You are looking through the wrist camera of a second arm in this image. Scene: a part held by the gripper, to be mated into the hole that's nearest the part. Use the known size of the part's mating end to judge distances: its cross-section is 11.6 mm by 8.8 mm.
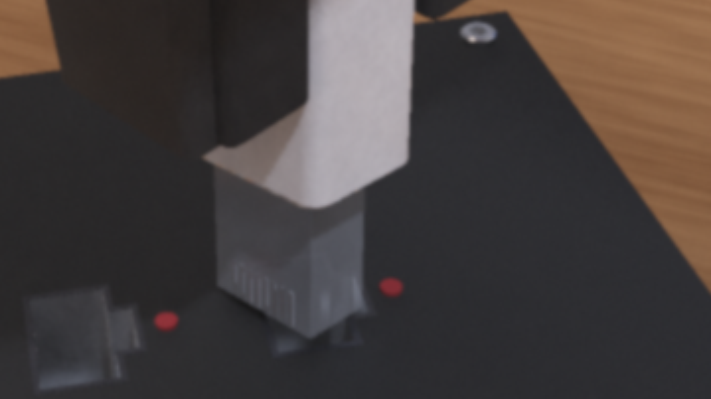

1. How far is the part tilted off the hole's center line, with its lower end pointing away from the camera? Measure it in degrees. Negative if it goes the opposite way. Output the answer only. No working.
-6

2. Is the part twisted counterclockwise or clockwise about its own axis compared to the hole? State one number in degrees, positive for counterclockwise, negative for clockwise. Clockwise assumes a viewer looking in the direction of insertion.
33

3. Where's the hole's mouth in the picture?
(301, 302)

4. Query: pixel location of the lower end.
(288, 298)

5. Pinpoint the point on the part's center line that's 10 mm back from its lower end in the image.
(288, 203)

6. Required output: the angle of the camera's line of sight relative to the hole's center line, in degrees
49

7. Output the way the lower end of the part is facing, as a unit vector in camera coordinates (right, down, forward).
[0.04, 0.88, 0.47]

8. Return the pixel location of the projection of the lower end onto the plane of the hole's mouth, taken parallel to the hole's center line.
(288, 305)

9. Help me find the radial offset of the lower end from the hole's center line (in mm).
1.2
